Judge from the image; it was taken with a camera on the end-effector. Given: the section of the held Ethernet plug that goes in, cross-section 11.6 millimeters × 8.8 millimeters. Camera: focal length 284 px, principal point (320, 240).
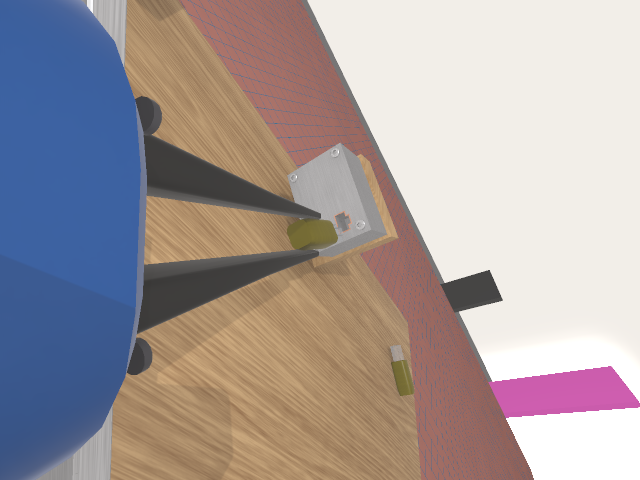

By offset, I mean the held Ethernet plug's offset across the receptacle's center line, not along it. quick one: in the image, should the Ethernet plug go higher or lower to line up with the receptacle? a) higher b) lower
a
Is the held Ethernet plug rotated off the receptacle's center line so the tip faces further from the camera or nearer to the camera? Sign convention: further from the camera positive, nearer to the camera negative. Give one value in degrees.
4
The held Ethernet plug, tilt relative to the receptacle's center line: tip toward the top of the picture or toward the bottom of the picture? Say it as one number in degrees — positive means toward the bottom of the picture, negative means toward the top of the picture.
-4
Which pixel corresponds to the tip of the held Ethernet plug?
(335, 234)
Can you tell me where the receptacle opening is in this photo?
(342, 222)
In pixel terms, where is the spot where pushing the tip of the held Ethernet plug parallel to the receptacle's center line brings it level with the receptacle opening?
(339, 235)
